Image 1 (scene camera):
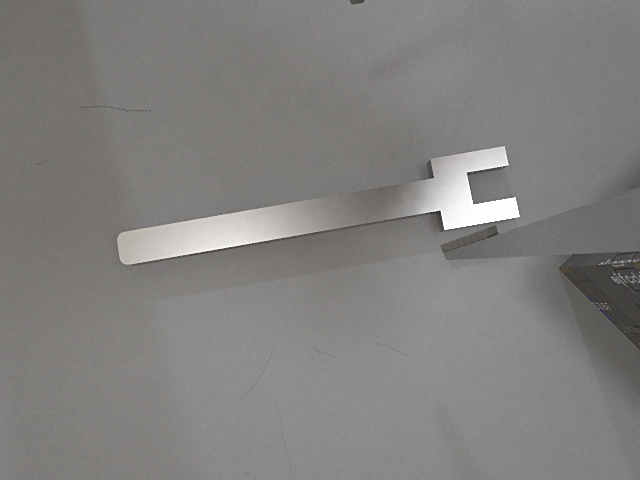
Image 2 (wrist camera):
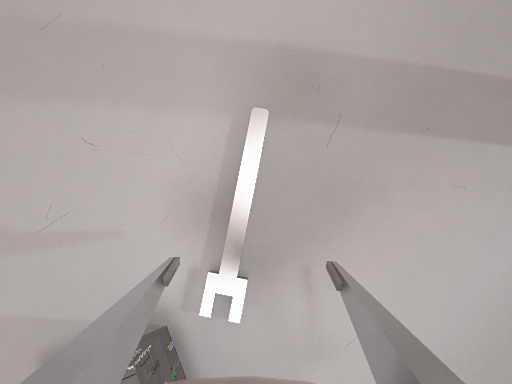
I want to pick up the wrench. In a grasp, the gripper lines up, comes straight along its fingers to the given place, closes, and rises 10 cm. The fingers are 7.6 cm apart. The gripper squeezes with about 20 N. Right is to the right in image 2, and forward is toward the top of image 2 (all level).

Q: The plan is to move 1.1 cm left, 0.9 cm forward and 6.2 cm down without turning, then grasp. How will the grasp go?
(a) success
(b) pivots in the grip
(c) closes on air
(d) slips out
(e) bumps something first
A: a

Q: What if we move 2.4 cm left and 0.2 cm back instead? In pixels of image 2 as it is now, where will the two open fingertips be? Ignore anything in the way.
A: (134, 263) and (280, 267)

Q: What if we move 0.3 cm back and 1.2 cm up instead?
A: (173, 269) and (332, 273)

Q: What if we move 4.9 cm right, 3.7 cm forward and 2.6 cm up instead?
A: (278, 184) and (449, 188)

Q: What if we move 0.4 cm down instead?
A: (182, 259) and (324, 263)

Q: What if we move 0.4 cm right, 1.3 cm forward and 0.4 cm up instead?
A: (185, 235) and (334, 239)

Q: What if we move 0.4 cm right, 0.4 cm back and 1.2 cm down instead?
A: (193, 263) and (328, 267)

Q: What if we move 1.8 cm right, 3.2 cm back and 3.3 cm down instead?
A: (221, 304) and (341, 308)
